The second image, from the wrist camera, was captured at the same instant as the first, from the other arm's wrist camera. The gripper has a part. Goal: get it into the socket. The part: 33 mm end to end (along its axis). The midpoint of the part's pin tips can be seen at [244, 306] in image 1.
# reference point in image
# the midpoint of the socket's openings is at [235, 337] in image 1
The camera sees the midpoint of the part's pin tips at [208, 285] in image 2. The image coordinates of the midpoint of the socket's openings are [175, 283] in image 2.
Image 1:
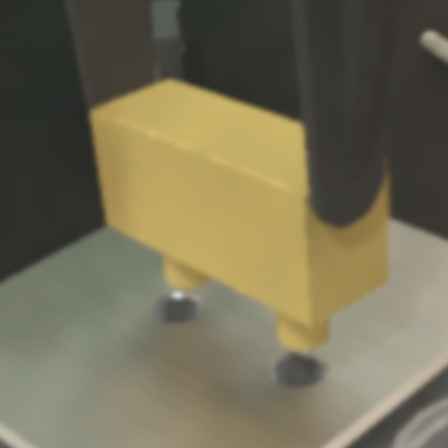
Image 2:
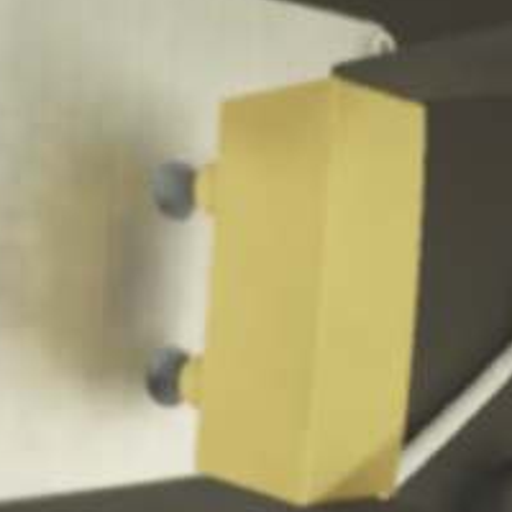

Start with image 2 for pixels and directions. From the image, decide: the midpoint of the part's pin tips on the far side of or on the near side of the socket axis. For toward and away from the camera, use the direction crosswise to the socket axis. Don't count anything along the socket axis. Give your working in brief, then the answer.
Image 2: leading end at [208, 285], socket at [175, 283]
Image 1: leading end at [244, 306], socket at [235, 337]
Let g be the gap along the axis, d the offset away from image 2's camera, and s the offset downward in image 2
s ≈ -0.3 mm
In image 2 it looks 5.0 mm out along the axis: 0.58 g + 0.81 d = 5.0
In image 1 it looks 5.0 mm out along the axis: 0.82 g + 0.36 d - 0.45 s = 5.0
Solving: g = 4.7 mm, d = 2.8 mm
Final answer: far side
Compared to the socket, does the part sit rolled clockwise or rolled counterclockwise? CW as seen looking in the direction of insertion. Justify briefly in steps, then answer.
Across its leading end, its midline runs from [198, 408] to [217, 162]
Matched to the socket, that would run from [205, 408] to [209, 161]
So it's rolled about 4° clockwise
Final answer: clockwise
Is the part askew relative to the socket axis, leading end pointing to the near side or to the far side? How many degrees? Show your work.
Leading end at [208, 285]
30 mm back along its center line: [355, 294]
If it were straight, that would be at [354, 301]
The difference has a component of 0.8 px to the far side
At about 5.43 px/mm, that's 0.8 / 5.43 = 0.1 mm
Its rear end leans asin(0.1 / 30) = 0° that way
Final answer: 0 degrees
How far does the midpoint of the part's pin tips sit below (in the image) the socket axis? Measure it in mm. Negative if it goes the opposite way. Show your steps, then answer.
Leading end at [208, 285], socket at [175, 283]
Gap along the axis ≈ 4.8 mm
Pushed straight in, it lands at [189, 283]
Its miss has a component of 1.7 px toward the top of the picture
Scale that way ≈ 6.53 px/mm
Offset = 1.7 / 6.53 = 0.3 mm
Final answer: -0.3
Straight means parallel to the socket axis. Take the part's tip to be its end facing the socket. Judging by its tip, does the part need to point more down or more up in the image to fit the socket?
up
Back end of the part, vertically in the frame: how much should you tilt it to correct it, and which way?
2°, down
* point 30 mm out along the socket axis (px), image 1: [223, 180]
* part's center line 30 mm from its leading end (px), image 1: [230, 145]
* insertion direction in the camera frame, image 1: [0.07, 0.79, 0.61]
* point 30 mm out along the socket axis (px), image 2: [312, 298]
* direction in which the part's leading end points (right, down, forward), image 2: [-0.48, -0.05, 0.88]
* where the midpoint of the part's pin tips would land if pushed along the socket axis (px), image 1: [246, 329]
